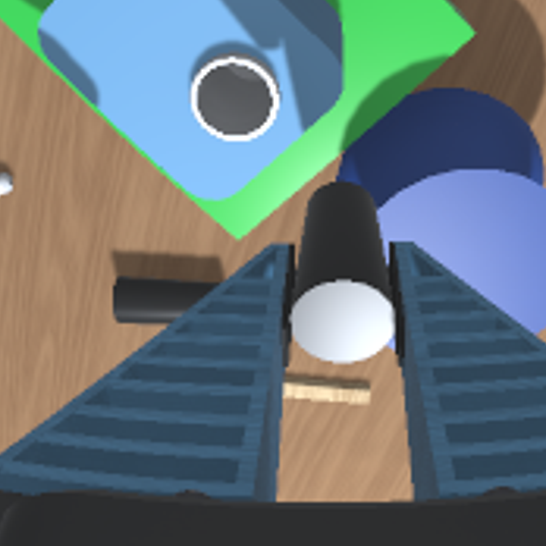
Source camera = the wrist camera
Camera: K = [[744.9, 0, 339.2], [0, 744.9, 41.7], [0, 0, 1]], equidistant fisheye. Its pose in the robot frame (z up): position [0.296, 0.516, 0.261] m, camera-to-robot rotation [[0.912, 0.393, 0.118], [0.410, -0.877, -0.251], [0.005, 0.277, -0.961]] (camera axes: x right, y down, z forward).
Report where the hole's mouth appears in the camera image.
(234, 100)

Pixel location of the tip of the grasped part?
(341, 211)

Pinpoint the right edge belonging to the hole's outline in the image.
(272, 106)

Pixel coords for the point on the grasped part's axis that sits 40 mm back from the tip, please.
(342, 308)

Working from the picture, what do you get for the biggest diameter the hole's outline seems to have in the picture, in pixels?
78 px

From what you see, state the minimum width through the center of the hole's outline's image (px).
72 px

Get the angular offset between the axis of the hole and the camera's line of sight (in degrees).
22°

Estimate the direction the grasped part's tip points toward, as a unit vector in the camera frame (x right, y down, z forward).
[-0.01, -0.28, 0.96]

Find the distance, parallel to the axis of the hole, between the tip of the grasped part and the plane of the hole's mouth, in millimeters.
16.2 mm

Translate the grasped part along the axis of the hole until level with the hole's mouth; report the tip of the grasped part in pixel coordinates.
(340, 182)

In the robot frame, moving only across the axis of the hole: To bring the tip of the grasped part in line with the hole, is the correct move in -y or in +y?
+y

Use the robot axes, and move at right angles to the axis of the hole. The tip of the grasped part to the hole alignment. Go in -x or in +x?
-x

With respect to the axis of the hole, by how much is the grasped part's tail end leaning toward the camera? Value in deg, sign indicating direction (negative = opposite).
0

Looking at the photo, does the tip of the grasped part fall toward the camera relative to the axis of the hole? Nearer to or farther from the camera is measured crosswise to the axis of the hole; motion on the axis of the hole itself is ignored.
no

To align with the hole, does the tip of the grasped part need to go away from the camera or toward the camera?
toward

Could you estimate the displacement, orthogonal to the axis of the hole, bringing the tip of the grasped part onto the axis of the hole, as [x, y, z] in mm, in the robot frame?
[-34.5, 10.1, 0.0]

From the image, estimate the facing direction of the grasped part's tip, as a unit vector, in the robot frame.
[0.00, 0.00, -1.00]

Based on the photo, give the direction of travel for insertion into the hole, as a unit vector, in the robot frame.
[0.00, 0.00, -1.00]
